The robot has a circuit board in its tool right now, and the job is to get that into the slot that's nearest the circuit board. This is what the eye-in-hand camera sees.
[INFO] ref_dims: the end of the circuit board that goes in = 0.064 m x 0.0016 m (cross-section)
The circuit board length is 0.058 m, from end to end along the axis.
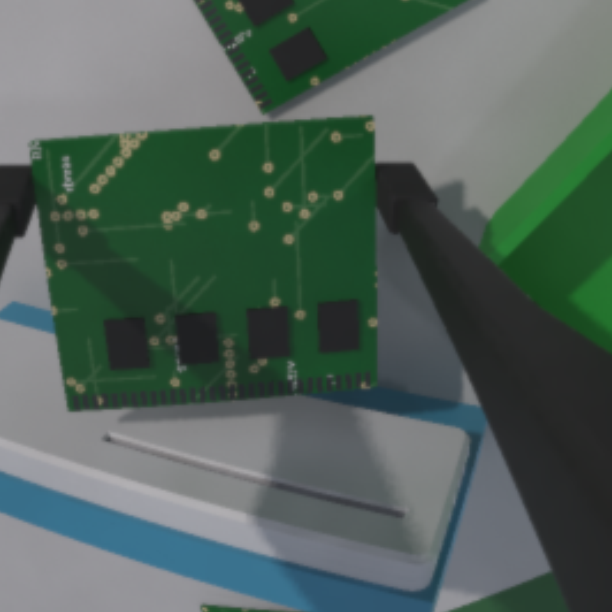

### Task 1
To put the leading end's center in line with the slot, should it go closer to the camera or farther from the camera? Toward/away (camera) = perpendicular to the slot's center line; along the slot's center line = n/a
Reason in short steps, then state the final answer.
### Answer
Leading end at (222, 400), slot at (248, 475)
Gap along the axis ≈ 10.6 mm
Pushed straight in, it lands at (222, 440)
Its miss has a component of 34.5 px farther from the camera
Scale that way ≈ 2.97 px/mm
Offset = 34.5 / 2.97 = 11.6 mm
So: closer

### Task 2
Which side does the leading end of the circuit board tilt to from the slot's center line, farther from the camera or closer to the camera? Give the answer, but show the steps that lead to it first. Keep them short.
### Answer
If it were straight, the circuit board would be seen about 55° from end-on
It's seen about 59° from end-on
Its rear end leans 59 - 55 = 4° farther from the camera, so its leading end points closer to the camera
So: closer

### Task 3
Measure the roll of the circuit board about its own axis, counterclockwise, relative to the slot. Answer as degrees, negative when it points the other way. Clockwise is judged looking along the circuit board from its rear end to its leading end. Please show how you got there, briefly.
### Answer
Across its leading end, its midline runs from (73, 410) to (371, 386)
Matched to the slot, that would run from (93, 377) to (368, 421)
So it's rolled about 26° counterclockwise
So: 26

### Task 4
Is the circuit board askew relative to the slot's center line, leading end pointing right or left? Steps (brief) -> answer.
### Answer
Leading end at (222, 400)
50 mm back along its center line: (204, 167)
If it were straight, that would be at (225, 172)
The difference has a component of 21.3 px left
At about 5.44 px/mm, that's 21.3 / 5.44 = 3.9 mm
Its rear end leans asin(3.9 / 50) = 4° that way, so its leading end points right
So: right

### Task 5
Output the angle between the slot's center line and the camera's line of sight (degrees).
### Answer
50°

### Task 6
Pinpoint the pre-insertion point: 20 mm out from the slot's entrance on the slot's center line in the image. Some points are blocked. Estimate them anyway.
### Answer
(250, 395)

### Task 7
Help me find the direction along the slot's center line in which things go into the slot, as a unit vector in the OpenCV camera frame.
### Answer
[-0.02, 0.94, 0.33]

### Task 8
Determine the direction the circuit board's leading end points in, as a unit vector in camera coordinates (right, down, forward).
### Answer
[0.06, 0.96, 0.27]

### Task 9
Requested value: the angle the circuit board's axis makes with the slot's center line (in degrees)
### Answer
6°
